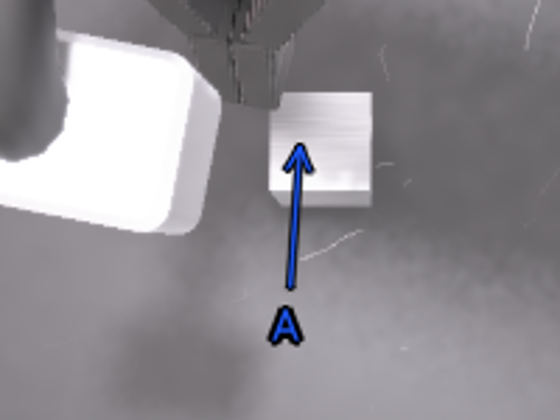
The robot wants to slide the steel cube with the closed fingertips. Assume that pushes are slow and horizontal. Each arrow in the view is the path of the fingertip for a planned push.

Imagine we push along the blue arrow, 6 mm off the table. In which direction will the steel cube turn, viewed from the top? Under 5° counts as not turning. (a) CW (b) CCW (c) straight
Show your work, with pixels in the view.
The push goes from (290, 287) to (300, 147).
In the view, it goes mostly up.
The center of mass is at (323, 152). Projected to the push's height, it's at (325, 158).
The push's line passes left of the center of mass.
Pushing up, left of the center of mass, turns it clockwise.
Answer: a
